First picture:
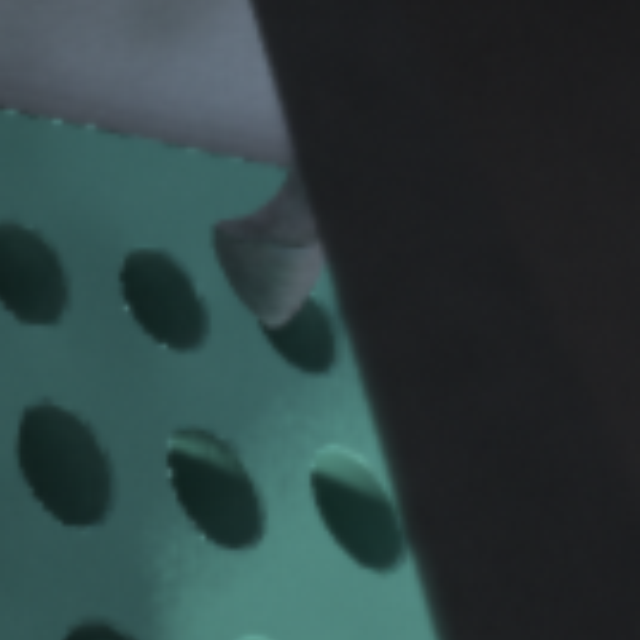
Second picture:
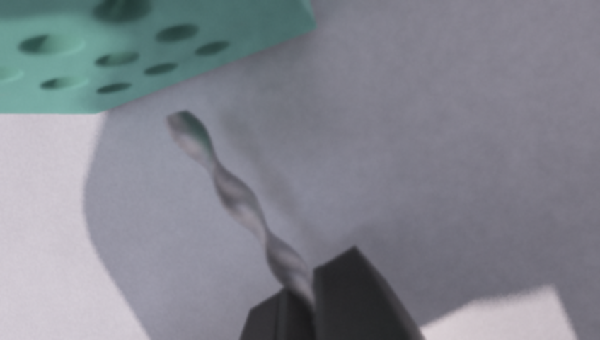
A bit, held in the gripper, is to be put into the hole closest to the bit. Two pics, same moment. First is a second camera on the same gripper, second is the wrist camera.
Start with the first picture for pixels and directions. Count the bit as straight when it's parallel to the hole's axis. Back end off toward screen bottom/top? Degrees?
Toward screen top, 9°
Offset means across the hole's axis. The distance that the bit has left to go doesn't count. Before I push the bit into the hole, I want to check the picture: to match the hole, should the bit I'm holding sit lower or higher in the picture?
higher
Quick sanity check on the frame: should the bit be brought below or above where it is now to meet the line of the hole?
Above
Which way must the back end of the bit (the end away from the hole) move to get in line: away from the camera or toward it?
Away from the camera
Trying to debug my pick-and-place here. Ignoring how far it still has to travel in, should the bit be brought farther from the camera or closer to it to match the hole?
Farther
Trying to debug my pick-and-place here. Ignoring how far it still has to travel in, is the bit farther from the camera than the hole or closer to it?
Closer
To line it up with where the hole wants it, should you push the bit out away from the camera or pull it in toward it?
Push out
